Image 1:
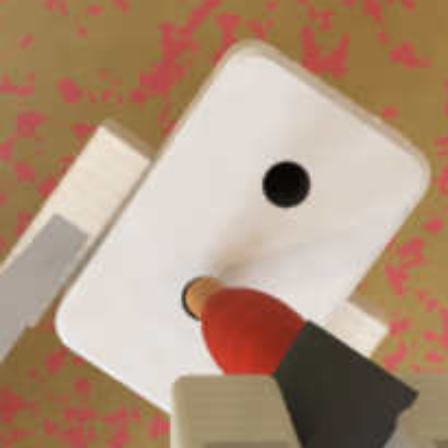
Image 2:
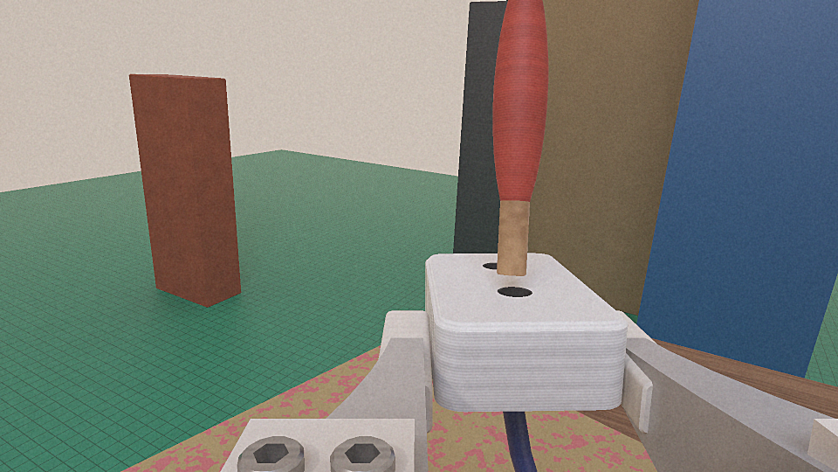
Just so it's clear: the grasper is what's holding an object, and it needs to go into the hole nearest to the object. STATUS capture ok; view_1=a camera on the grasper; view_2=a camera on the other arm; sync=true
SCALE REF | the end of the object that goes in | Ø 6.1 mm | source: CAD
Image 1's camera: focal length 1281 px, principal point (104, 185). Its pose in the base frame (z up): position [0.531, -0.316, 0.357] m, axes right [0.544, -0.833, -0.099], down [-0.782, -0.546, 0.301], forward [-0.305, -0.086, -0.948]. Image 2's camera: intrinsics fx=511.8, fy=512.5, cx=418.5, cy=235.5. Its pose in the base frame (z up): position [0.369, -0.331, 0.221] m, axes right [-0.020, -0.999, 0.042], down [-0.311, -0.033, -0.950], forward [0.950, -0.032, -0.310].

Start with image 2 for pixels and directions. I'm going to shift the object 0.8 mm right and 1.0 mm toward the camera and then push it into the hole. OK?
No. Tilt the object's back end 11.4° toward the camera, pivoting on its tip. Then make that move, and guide it straight in.
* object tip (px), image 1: (206, 297)
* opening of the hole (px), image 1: (204, 299)
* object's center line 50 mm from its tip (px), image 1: (281, 361)
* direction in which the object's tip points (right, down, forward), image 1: [-0.09, -0.05, 0.99]
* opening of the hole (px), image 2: (514, 291)
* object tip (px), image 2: (511, 274)
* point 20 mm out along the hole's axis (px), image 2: (518, 196)
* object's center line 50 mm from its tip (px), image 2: (523, 36)
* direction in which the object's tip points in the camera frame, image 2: [-0.05, 1.00, 0.00]
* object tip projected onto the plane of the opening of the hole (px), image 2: (510, 290)
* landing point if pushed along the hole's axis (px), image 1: (205, 291)

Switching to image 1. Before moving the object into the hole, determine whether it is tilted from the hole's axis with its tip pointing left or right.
left
